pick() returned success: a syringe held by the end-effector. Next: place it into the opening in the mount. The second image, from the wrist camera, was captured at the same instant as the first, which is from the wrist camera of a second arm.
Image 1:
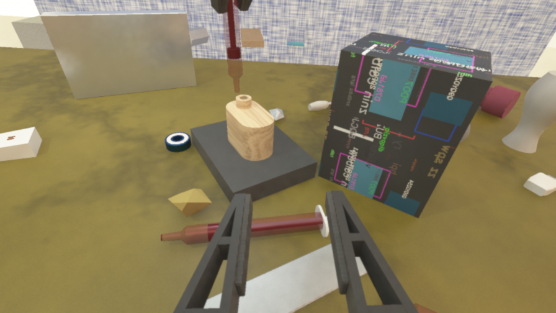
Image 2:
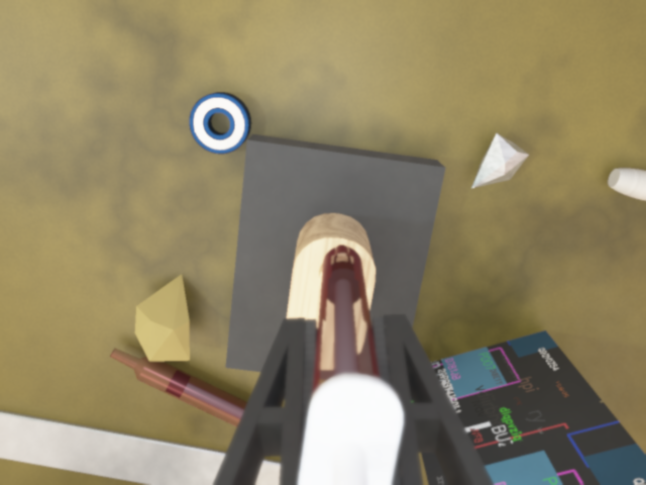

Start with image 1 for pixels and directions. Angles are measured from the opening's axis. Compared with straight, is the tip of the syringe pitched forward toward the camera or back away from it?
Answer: The tip is pitched forward toward the camera.

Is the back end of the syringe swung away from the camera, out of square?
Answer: Yes

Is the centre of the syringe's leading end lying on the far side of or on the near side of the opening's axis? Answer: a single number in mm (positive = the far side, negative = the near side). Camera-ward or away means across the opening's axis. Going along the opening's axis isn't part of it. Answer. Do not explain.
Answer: 8.4

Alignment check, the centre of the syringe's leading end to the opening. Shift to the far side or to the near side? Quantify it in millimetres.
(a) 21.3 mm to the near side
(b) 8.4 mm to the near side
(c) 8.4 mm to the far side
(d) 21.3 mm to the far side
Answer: b

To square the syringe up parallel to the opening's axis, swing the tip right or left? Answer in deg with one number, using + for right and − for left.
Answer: -2

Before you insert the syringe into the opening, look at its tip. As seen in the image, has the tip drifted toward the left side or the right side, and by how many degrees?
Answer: The right side, 2 degrees
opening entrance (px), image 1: (243, 97)
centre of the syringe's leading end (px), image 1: (237, 91)
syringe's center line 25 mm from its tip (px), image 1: (234, 56)
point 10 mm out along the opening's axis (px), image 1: (243, 84)
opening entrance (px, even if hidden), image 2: (338, 281)
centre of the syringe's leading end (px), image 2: (341, 250)
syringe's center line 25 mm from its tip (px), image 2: (342, 279)
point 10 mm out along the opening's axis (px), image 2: (339, 295)
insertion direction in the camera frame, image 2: [0.01, -0.31, 0.95]
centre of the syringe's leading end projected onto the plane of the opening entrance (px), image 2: (341, 249)
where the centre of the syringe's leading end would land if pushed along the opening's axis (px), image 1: (237, 93)

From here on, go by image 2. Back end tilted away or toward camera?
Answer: toward

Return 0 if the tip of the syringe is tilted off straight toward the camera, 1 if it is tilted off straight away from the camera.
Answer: 1

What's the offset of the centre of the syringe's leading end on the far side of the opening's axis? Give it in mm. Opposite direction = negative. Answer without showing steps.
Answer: -9.4

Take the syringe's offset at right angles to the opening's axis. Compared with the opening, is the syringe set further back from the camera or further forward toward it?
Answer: Further forward
